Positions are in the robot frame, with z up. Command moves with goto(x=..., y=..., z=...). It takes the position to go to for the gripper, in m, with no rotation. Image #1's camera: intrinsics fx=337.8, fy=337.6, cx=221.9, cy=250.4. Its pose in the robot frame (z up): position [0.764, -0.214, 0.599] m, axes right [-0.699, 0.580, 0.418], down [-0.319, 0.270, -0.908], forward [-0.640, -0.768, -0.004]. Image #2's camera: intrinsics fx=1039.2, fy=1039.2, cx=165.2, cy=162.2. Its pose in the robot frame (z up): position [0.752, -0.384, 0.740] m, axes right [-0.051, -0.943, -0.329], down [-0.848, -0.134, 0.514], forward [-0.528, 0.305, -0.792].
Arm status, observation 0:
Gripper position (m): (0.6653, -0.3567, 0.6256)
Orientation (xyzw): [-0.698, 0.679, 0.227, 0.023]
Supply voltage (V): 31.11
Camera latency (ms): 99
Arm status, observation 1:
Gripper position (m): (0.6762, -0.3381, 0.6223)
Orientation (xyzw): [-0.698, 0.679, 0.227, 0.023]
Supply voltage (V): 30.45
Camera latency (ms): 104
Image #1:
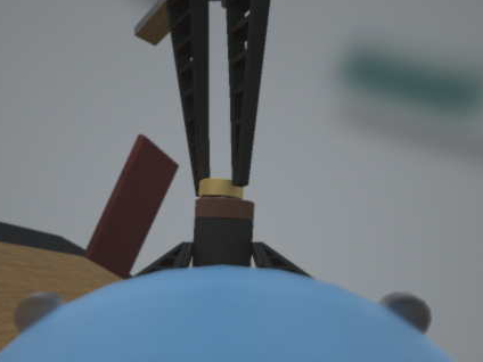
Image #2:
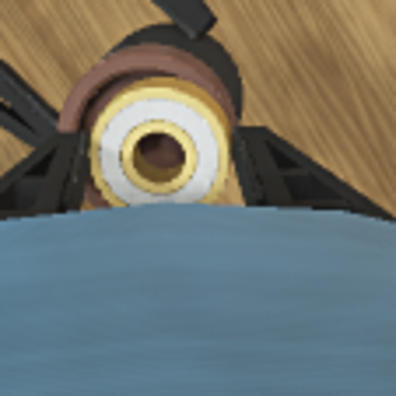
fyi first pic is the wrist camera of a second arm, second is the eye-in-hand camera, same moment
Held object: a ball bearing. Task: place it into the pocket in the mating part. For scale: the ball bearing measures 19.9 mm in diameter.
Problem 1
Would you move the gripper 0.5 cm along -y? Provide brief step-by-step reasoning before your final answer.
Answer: Now at (0.6762, -0.3381, 0.6223)
Move by (0.0000, -0.0050, 0.0000)
x: 0.6762 + 0.0000 = 0.6762
y: -0.3381 - 0.0050 = -0.3431
z: 0.6223 + 0.0000 = 0.6223
=> goto(x=0.6762, y=-0.3431, z=0.6223)
